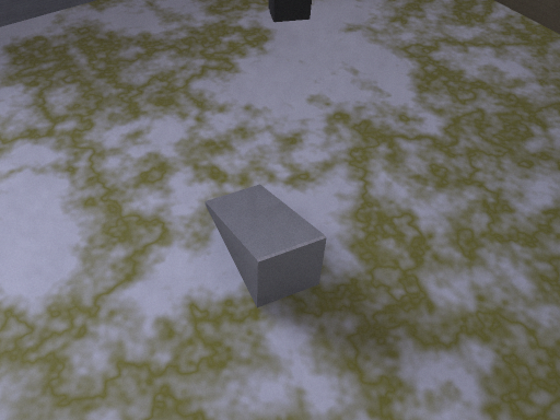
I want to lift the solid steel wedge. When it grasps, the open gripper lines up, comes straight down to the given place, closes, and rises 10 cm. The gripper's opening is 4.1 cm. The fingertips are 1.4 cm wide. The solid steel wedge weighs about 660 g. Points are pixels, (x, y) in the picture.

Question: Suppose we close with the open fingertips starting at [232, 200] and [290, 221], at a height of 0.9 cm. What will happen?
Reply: A finger hits the solid steel wedge on the way in.
